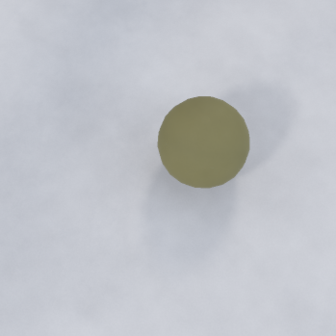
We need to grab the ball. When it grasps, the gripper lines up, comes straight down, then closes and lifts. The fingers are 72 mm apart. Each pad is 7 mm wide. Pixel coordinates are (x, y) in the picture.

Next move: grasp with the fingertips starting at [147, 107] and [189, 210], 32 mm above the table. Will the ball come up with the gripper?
No
